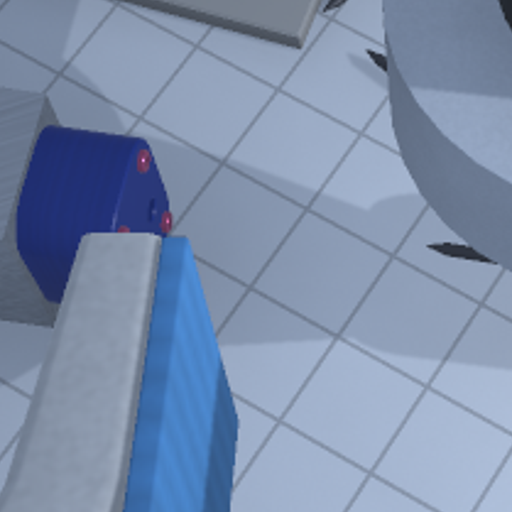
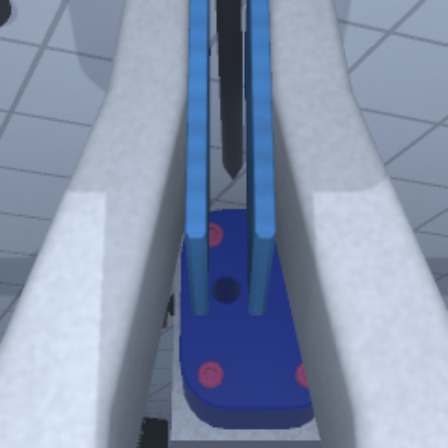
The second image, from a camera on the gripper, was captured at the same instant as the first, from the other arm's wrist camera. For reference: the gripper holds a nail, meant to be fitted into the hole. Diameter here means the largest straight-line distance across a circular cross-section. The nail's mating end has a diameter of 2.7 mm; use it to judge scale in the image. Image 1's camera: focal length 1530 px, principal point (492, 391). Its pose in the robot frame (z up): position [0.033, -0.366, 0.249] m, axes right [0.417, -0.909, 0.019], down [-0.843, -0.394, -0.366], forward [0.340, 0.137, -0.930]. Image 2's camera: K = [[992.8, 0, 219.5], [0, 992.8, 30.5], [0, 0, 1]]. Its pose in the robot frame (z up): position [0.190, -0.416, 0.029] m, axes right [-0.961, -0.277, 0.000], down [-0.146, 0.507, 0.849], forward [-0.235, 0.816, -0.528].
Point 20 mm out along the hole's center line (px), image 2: (227, 251)
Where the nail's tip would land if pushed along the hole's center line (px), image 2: (229, 305)
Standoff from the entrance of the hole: 56 mm
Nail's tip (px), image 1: (426, 245)

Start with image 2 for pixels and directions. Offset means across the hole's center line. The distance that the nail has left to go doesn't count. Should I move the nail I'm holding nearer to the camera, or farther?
I should move it farther.

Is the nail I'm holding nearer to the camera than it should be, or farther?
It's nearer than it should be.
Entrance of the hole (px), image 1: (152, 210)
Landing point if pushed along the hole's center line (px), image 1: (148, 205)

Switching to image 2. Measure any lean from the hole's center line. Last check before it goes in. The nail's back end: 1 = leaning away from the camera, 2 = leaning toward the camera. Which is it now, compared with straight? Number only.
1

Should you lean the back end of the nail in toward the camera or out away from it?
toward
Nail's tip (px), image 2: (233, 178)
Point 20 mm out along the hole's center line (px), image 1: (249, 224)
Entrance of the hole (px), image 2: (226, 289)

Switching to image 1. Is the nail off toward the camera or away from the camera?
toward the camera

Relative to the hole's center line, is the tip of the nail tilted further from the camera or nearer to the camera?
Nearer

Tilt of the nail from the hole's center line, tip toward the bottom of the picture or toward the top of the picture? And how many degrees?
Up, 1°
